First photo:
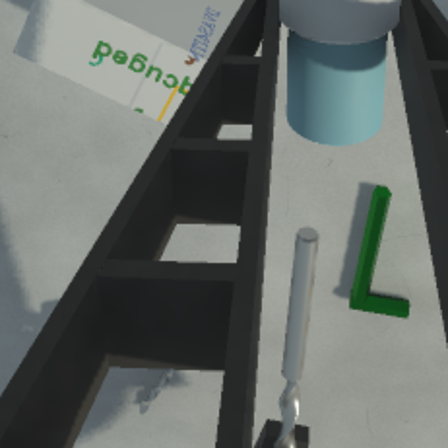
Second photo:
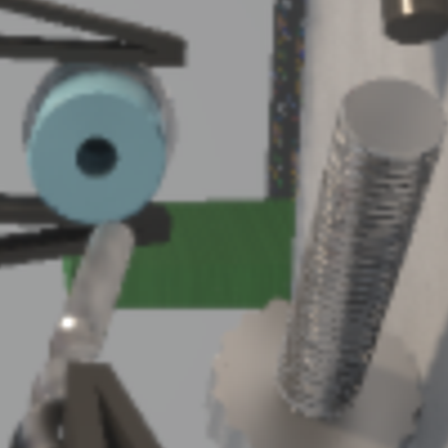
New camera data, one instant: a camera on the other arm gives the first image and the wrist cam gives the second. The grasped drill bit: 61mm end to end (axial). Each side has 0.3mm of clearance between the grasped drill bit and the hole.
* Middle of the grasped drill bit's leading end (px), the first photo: x=307, y=233
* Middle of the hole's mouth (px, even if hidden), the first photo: x=334, y=118
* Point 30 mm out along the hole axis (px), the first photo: x=328, y=280
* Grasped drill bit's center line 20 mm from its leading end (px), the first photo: x=296, y=337
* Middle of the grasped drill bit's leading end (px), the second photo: x=112, y=239
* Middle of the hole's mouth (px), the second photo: x=96, y=157
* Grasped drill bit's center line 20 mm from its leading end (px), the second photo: x=87, y=312
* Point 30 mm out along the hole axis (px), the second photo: x=90, y=218
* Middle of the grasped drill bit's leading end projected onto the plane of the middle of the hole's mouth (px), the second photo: x=114, y=191
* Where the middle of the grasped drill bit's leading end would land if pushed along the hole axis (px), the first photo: x=311, y=110
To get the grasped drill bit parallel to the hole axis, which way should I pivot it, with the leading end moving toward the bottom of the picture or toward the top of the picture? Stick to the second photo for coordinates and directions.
Down
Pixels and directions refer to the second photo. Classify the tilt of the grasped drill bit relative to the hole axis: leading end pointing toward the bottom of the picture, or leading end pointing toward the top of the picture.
Up
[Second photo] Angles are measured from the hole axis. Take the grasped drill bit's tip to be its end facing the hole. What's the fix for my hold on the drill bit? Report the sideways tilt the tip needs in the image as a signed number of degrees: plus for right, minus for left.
-5°
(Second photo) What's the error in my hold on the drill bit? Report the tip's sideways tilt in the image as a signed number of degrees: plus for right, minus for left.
5°
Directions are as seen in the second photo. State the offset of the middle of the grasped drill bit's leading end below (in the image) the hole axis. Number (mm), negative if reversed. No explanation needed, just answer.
3.5
